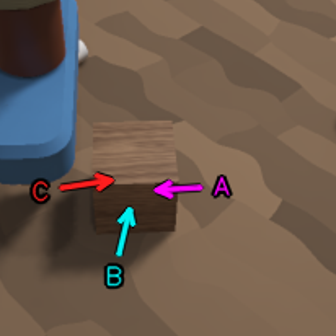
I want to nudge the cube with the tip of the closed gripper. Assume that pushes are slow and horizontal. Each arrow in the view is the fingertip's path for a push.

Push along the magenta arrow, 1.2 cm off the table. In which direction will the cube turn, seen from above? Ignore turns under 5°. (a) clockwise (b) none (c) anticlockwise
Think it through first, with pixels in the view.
The push goes from (200, 187) to (157, 190).
In the view, it goes mostly left.
The center of mass is at (134, 177). Projected to the push's height, it's at (134, 191).
The push's line passes through the center of mass.
Pushing left, through the center of mass, slides it with almost no turn.
Answer: b
